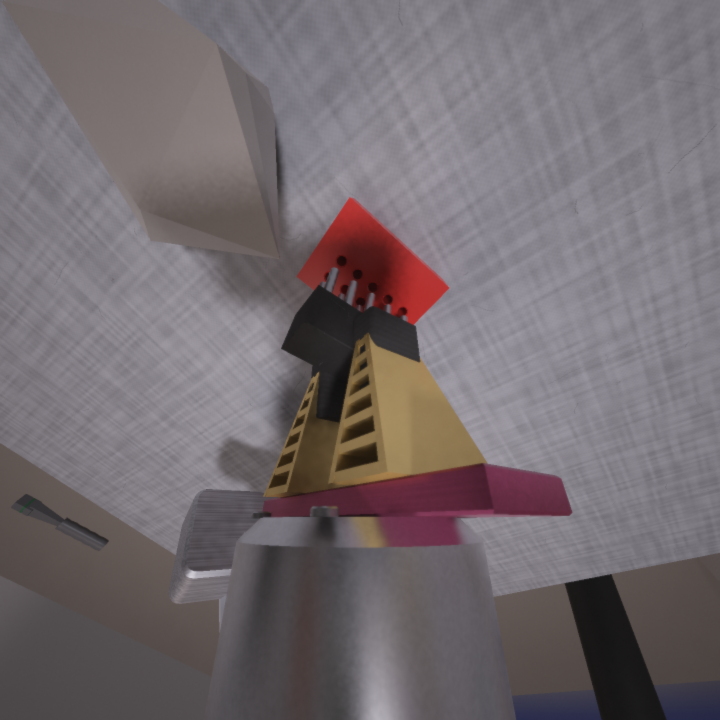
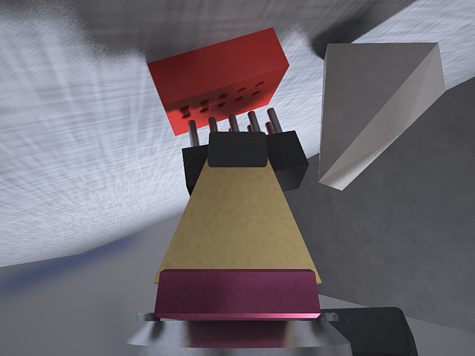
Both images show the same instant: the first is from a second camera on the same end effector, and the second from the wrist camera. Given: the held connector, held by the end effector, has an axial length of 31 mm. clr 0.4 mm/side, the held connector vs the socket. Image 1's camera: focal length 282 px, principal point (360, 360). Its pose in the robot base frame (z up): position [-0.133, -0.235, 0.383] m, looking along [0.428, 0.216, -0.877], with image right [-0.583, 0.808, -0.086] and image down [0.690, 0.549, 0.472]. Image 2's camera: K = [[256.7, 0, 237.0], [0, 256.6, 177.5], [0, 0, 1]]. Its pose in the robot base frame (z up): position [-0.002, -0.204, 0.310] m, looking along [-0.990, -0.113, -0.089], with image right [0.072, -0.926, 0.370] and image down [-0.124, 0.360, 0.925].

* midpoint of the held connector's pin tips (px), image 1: (365, 302)
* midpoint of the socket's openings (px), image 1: (366, 295)
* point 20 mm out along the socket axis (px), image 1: (362, 310)
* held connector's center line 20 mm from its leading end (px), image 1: (355, 342)
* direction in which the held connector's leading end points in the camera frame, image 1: [0.17, -0.79, 0.59]
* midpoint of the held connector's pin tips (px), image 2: (231, 123)
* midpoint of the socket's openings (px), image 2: (222, 100)
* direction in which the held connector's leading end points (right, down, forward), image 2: [-0.20, -0.85, 0.49]
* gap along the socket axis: 10 mm
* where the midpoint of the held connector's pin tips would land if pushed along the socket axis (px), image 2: (222, 101)
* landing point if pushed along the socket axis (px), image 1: (366, 294)

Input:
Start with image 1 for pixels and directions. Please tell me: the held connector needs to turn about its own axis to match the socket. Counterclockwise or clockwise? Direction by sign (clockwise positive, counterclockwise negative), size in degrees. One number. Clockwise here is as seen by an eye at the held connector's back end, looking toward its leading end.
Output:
0

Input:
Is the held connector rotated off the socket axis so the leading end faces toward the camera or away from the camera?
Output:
toward

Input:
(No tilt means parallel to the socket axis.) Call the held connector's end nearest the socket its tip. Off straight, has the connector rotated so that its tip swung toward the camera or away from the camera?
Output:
Toward the camera

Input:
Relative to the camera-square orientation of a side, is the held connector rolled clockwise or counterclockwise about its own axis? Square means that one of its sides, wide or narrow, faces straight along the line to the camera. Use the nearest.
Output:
clockwise

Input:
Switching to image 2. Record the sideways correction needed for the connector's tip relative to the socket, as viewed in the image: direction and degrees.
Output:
Left, 6°

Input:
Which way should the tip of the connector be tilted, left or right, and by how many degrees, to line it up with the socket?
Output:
Left, 6 degrees
